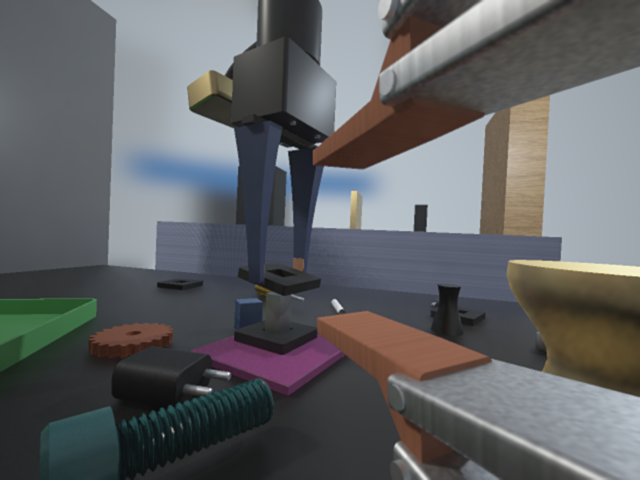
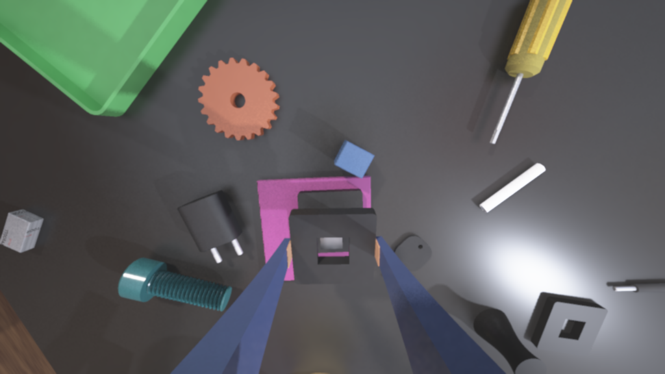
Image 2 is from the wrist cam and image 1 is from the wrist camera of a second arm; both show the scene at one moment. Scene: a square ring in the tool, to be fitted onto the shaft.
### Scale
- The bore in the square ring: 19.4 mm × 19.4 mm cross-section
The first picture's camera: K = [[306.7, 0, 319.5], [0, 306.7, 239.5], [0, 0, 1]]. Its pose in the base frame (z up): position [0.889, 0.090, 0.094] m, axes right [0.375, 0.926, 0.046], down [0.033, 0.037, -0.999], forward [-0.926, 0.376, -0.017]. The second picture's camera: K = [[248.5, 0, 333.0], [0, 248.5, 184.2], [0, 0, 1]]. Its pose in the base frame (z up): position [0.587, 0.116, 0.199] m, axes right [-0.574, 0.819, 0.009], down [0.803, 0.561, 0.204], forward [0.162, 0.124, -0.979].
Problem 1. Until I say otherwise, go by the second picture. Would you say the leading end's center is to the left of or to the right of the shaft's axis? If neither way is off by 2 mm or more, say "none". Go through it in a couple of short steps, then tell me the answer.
Leading end at (333, 243), shaft at (331, 238)
Gap along the axis ≈ 9.0 mm
Pushed straight on, it lands at (333, 237)
Its miss has a component of 1.9 px to the right
Scale that way ≈ 1.5 px/mm
Offset = 1.9 / 1.5 = 1.3 mm
Answer: none

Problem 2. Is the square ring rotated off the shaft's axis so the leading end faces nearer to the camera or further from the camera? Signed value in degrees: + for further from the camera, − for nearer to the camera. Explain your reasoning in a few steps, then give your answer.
Leading end at (333, 243)
10 mm back along its center line: (333, 253)
If it were straight, that would be at (333, 250)
The difference has a component of 2.8 px further from the camera
At about 1.56 px/mm, that's 2.8 / 1.56 = 1.8 mm
Its back end leans asin(1.8 / 10) = 10° that way, so its leading end points nearer to the camera
Answer: -10

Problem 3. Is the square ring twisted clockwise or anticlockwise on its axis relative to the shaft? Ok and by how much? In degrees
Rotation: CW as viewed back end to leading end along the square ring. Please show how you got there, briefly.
Across its leading end, its midline runs from (293, 243) to (373, 242)
Matched to the shaft, that would run from (293, 244) to (373, 242)
So it's rolled about 1° clockwise
Answer: clockwise, 1 degree

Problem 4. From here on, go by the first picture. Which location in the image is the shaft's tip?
(279, 293)

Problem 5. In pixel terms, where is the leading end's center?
(279, 282)

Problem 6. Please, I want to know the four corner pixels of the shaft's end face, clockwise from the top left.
(266, 293), (277, 291), (291, 293), (280, 296)

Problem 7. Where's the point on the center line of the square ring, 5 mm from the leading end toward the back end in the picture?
(280, 276)

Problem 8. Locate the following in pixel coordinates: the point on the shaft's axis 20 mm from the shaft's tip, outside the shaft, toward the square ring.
(280, 269)

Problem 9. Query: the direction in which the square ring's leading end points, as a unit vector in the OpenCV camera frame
[-0.19, 0.97, 0.12]

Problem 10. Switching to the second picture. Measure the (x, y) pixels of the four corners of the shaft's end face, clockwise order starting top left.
(319, 228), (341, 227), (342, 248), (320, 249)

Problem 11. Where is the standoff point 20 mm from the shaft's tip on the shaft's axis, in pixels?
(331, 253)

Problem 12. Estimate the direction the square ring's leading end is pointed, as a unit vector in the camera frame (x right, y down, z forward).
[0.00, -0.37, 0.93]

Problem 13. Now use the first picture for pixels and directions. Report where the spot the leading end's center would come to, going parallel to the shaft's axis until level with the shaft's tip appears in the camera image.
(279, 293)

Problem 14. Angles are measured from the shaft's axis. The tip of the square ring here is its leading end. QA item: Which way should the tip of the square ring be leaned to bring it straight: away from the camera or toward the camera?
The tip should be leaned 7° toward the camera.

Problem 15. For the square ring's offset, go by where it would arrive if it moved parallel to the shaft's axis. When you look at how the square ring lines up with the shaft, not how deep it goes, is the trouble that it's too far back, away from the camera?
Yes

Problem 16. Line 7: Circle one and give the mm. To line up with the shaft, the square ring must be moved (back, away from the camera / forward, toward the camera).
Forward, toward the camera, 1.5 mm
